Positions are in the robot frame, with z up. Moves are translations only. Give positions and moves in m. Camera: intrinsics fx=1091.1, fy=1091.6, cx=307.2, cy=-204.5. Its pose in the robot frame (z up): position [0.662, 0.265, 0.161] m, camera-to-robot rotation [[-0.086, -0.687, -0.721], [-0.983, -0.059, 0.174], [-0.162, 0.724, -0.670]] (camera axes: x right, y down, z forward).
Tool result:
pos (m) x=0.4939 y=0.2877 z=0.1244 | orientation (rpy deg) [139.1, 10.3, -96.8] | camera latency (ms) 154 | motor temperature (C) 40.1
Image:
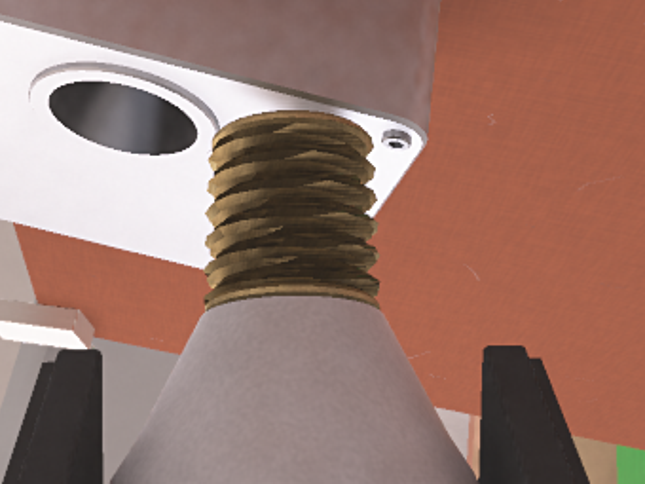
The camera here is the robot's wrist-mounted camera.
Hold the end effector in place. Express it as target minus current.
x=0.0000 y=0.0000 z=0.0000

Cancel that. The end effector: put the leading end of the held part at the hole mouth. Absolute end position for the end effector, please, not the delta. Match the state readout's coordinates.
x=0.4808 y=0.3200 z=0.1182

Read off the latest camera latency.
154 ms
